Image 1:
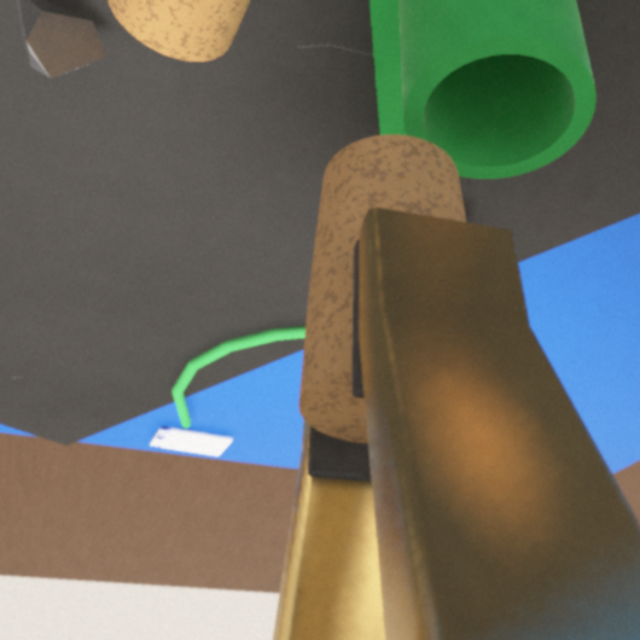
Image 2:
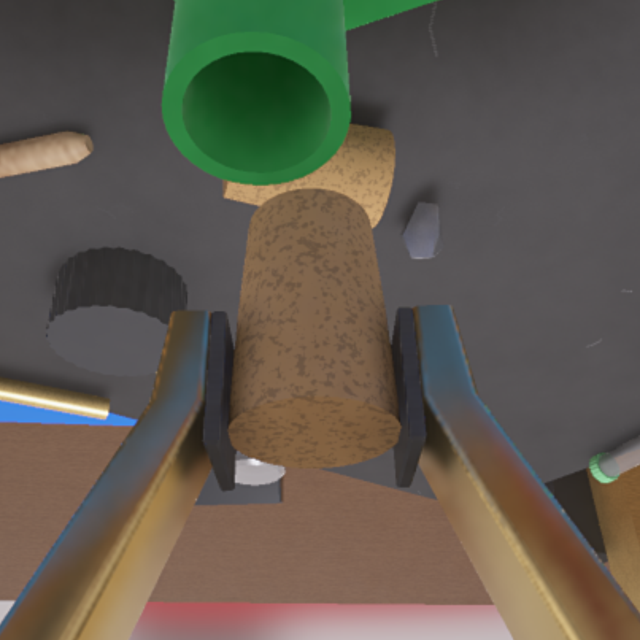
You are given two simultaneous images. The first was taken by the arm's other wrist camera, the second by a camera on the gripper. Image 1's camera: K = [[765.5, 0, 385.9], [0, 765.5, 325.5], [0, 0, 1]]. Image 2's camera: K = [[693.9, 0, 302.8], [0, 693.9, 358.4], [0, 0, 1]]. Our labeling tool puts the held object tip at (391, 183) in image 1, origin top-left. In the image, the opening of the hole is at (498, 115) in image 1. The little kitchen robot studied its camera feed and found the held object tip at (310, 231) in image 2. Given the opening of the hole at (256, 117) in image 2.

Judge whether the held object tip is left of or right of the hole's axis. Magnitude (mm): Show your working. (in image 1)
Tip at (391, 183), hole at (498, 115)
Gap along the axis ≈ 11.7 mm
Pushed straight in, it lands at (389, 133)
Its miss has a component of 109.9 px left
Scale that way ≈ 5.66 px/mm
Offset = 109.9 / 5.66 = 19.4 mm
So: left, 19.4 mm
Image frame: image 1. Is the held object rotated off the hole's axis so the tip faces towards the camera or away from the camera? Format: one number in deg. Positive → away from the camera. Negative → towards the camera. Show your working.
If it were straight, the held object would be seen about 49° from end-on
It's seen about 49° from end-on
Its back end leans 49 - 49 = 0°
So: 0
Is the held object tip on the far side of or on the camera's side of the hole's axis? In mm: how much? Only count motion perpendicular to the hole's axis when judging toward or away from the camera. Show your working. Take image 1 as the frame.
Image 1: tip at (391, 183), hole at (498, 115)
Image 2: tip at (310, 231), hole at (256, 117)
Let g be the gap along the axis, d the offset away from image 1's camera, and s the offset to the right in image 1
s ≈ -19.4 mm
In image 1 it looks 8.2 mm out along the axis: 0.71 g + 0.7 d + 0.07 s = 8.2
In image 2 it looks 20.0 mm out along the axis: 0.64 g - 0.36 d - 0.67 s = 20.0
Solving: g = 11.9 mm, d = 1.6 mm
So: far side, 1.6 mm
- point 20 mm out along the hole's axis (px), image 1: (509, 204)
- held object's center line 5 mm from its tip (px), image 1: (391, 206)
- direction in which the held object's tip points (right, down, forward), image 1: [-0.01, -0.86, 0.51]
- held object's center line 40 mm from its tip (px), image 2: (314, 422)
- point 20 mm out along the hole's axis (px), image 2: (254, 201)
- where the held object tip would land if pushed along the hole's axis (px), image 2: (309, 186)
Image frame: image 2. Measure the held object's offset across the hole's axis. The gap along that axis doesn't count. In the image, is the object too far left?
No
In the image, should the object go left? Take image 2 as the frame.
Yes
